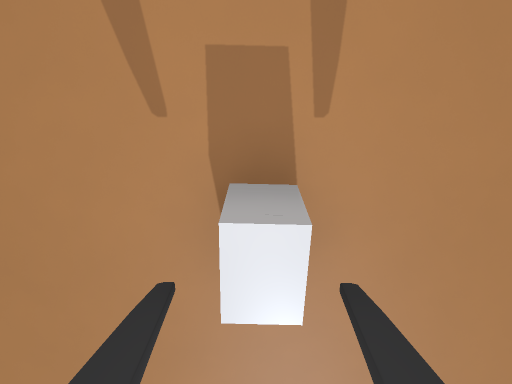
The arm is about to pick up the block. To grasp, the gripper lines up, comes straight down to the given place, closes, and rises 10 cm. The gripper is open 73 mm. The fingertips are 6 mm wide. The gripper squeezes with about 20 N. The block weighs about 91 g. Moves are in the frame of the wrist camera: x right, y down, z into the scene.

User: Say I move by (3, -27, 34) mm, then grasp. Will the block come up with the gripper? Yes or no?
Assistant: Yes

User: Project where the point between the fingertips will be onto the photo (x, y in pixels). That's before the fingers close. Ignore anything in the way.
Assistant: (261, 218)
